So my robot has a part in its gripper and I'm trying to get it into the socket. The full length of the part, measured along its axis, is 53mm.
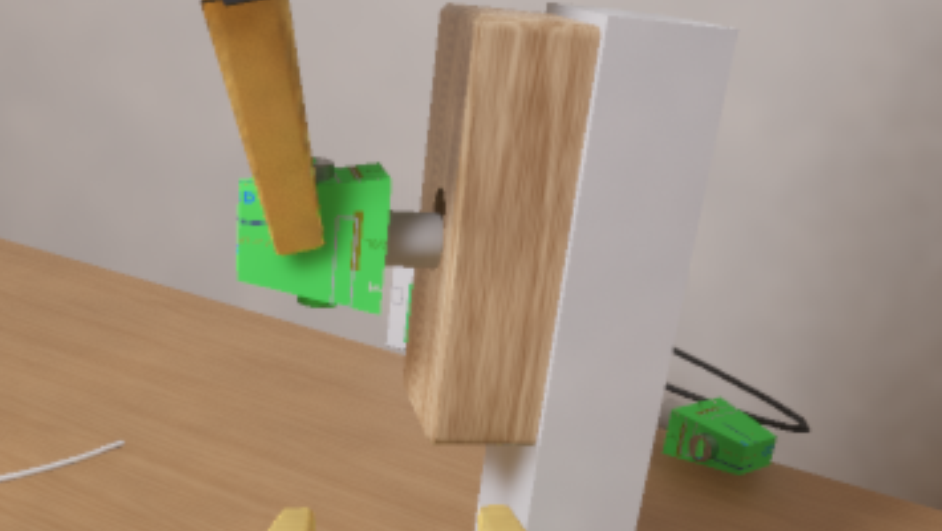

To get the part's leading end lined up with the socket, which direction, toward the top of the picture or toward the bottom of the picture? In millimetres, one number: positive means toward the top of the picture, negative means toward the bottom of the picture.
6.8
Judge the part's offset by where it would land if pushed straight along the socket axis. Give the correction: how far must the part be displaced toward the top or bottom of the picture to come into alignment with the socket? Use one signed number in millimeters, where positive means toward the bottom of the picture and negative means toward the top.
-6.8 mm
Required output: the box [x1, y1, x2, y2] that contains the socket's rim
[432, 186, 445, 244]
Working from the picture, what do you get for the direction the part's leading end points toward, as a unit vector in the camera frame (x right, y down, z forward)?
[0.98, 0.01, 0.22]
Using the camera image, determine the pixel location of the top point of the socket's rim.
(440, 186)
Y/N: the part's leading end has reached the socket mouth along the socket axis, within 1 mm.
yes
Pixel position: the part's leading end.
(437, 241)
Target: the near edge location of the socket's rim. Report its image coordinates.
(445, 215)
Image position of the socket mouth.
(438, 215)
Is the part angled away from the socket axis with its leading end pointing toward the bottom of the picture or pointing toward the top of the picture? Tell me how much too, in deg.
0 degrees
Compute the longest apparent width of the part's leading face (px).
53
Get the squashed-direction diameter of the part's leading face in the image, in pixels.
11
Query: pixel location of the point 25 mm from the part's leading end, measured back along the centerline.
(345, 236)
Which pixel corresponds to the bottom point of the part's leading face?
(436, 267)
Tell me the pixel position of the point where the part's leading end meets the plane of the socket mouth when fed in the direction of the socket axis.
(438, 241)
